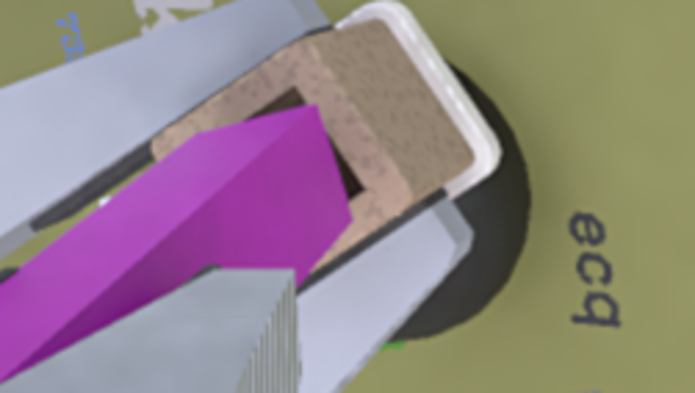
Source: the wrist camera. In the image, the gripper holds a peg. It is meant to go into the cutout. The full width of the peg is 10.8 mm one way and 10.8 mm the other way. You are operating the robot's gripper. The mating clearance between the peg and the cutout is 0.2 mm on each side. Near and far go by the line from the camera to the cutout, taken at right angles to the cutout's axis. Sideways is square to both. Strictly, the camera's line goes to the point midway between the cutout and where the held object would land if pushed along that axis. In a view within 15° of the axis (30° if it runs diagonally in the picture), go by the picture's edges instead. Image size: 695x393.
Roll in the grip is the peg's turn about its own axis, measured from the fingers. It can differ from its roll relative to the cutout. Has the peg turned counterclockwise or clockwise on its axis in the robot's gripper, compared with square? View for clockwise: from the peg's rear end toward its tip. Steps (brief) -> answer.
Across its tip, its midline runs from [256, 118] to [293, 235]
Square in the fingers, that would run from [270, 116] to [280, 237]
So it's rolled about 13° counterclockwise
Final answer: counterclockwise

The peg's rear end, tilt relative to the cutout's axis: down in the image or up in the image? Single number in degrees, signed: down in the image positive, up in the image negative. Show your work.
Tip at [275, 177]
30 mm back along its center line: [148, 296]
If it were straight, that would be at [118, 250]
The difference has a component of 54.6 px down in the image
At about 14.17 px/mm, that's 54.6 / 14.17 = 3.9 mm
Its rear end leans asin(3.9 / 30) = 7° that way, so its tip points up in the image
Final answer: 7

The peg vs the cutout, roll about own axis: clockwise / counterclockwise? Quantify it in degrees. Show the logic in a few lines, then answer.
Across its tip, its midline runs from [256, 118] to [293, 235]
Matched to the cutout, that would run from [236, 126] to [313, 226]
So it's rolled about 20° clockwise
Final answer: 20° clockwise

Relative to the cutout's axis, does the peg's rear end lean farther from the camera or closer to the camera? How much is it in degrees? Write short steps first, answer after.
If it were straight, the peg would be seen about 23° from end-on
It's seen about 23° from end-on
Its rear end leans 23 - 23 = 0°
Final answer: 0°

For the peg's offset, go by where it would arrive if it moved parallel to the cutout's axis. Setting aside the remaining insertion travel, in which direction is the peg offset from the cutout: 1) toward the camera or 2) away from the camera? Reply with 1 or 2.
1

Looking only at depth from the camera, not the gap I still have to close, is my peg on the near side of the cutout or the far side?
It's on the near side.
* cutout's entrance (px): [280, 172]
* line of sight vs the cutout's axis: 23°
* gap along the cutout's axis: 3.3 mm
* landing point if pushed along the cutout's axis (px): [289, 170]
